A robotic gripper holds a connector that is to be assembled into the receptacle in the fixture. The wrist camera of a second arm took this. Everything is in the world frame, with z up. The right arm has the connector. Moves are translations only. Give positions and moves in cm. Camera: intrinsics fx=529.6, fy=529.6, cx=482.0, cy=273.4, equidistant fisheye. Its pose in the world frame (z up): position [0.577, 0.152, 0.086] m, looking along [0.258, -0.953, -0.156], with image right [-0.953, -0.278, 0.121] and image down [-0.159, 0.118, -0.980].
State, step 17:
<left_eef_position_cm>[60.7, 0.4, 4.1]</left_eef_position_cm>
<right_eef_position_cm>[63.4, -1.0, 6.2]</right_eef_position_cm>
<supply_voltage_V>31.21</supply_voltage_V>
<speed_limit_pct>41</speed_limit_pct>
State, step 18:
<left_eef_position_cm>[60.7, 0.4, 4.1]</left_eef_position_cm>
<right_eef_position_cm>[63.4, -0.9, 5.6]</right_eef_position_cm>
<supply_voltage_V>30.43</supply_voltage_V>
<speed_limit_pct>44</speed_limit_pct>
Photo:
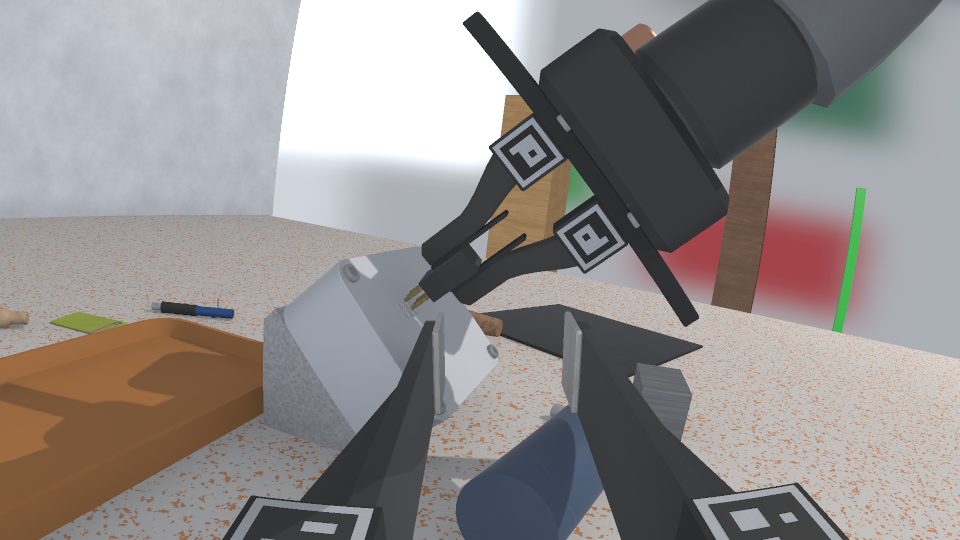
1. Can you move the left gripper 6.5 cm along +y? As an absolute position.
[60.7, 6.9, 4.1]

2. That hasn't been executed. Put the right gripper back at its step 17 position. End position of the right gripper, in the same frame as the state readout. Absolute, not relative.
[63.4, -1.0, 6.2]

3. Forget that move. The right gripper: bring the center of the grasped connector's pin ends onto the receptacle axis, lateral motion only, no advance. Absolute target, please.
[63.3, -0.7, 5.5]

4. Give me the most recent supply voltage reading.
30.43 V
